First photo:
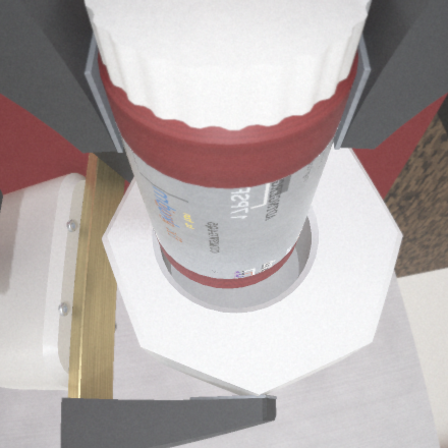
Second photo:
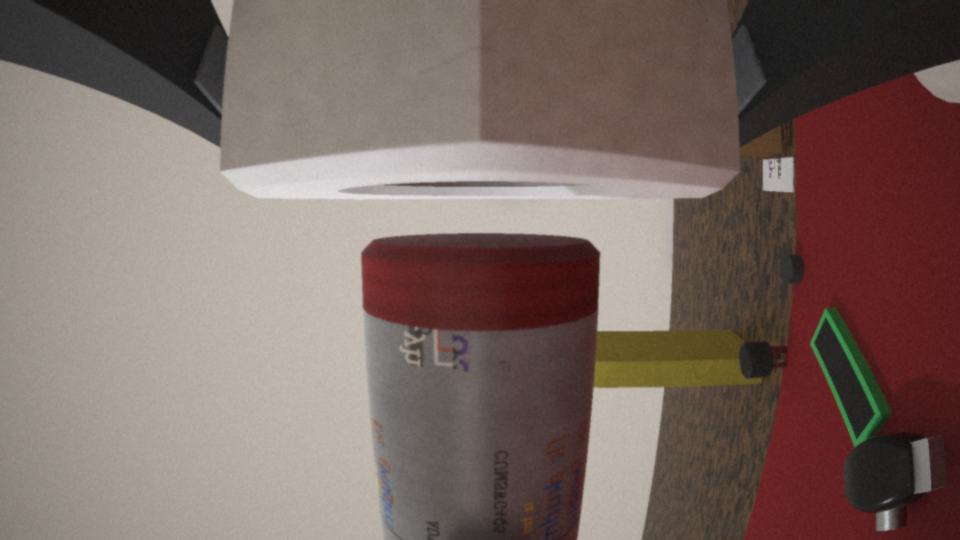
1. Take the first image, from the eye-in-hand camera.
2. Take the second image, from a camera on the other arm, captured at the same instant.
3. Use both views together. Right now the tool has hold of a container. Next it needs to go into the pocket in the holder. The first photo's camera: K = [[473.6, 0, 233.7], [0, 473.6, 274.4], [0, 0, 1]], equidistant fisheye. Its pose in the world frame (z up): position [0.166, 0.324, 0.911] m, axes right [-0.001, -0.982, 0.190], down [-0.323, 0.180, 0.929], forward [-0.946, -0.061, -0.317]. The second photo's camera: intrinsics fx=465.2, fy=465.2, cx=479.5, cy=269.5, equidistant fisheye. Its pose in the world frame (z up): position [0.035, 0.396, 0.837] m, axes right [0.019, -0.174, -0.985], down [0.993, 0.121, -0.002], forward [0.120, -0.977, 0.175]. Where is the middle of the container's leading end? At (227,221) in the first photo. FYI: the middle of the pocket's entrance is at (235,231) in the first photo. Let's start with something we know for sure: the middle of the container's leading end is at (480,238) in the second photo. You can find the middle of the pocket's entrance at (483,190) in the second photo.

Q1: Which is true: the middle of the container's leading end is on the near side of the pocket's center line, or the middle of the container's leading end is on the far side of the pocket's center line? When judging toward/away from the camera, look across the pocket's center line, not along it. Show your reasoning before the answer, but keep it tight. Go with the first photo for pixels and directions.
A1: The first photo: leading end at (227,221), pocket at (235,231)
The second photo: leading end at (480,238), pocket at (483,190)
Let g be the gap along the axis, d the offset away from the first photo's camera, and s the offset to the right in the first photo
s ≈ -2.3 mm
In the first photo it looks 2.8 mm out along the axis: 0.39 g + 0.92 d + 0.02 s = 2.8
In the second photo it looks 8.5 mm out along the axis: 1.0 g + 0.05 s = 8.5
Solving: g = 8.6 mm, d = -0.6 mm
So: Near side

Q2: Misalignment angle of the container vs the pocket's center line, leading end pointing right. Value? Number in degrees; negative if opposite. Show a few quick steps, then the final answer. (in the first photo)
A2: Leading end at (227,221)
50 mm back along its center line: (227,120)
If it were straight, that would be at (225,120)
The difference has a component of 2.3 px right
At about 4.98 px/mm, that's 2.3 / 4.98 = 0.5 mm
Its back end leans asin(0.5 / 50) = 1° that way, so its leading end points left
So: -1
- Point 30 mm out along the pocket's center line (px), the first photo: (236,185)
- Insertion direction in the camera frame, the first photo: [0.00, 0.30, 0.95]
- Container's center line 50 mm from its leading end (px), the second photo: (480,482)
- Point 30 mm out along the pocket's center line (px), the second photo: (483,350)
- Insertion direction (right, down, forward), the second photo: [0.00, -0.99, -0.12]
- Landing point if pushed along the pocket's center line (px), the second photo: (480,190)
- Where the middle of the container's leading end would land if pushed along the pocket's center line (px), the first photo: (228,232)
